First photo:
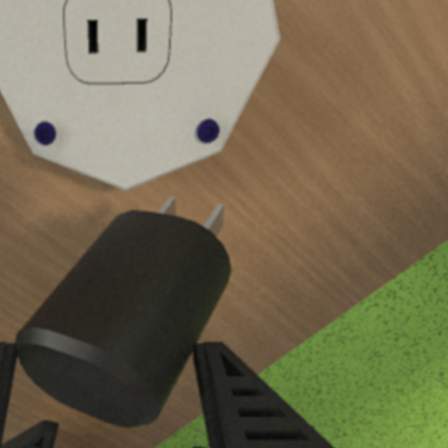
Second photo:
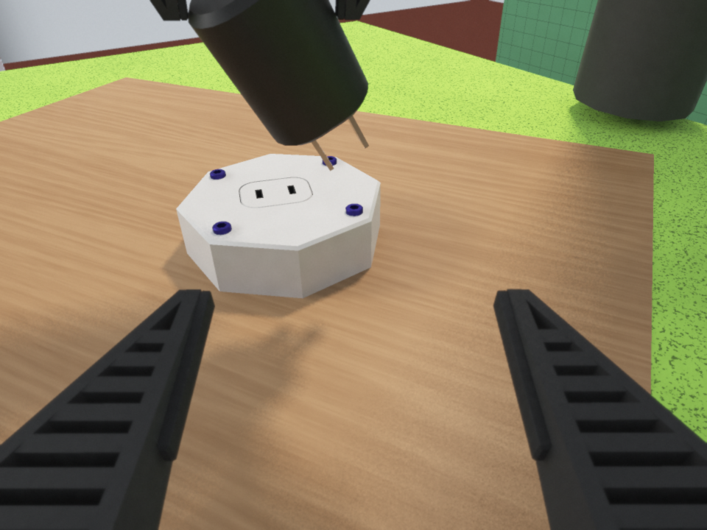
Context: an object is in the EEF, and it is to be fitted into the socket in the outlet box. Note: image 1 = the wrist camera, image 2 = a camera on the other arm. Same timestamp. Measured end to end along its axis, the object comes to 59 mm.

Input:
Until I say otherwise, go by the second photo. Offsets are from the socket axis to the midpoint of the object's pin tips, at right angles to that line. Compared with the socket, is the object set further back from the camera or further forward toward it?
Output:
Further forward
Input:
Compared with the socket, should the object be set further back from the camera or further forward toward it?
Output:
Further back
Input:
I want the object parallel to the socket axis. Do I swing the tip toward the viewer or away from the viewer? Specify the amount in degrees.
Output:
Toward, 18°
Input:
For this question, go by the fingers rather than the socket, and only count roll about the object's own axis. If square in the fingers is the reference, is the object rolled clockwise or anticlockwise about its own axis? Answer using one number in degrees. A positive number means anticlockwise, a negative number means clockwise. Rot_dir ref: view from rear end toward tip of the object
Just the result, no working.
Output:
10
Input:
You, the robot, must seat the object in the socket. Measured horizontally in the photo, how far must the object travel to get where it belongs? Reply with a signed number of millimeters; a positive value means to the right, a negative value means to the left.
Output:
-25.4 mm
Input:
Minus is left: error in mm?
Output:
25.4 mm
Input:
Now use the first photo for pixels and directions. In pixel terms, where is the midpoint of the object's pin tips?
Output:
(196, 210)
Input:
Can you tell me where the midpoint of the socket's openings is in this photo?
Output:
(117, 36)
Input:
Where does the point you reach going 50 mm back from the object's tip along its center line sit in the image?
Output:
(100, 352)
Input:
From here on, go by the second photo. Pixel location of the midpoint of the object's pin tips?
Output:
(346, 153)
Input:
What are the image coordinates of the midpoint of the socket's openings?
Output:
(275, 191)
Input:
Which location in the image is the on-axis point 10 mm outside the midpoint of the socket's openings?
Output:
(272, 168)
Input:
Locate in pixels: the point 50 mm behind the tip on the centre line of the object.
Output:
(260, 10)
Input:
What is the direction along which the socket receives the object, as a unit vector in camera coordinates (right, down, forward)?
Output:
[0.02, 0.81, 0.58]
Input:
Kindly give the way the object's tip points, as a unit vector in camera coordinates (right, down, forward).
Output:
[0.40, 0.51, 0.76]
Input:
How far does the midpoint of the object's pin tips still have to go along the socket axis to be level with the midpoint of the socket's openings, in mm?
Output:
28.3 mm
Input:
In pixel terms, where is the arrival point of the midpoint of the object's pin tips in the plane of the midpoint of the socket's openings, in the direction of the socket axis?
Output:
(348, 231)
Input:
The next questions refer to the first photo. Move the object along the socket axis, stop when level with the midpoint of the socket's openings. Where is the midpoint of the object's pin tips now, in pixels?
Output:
(186, 173)
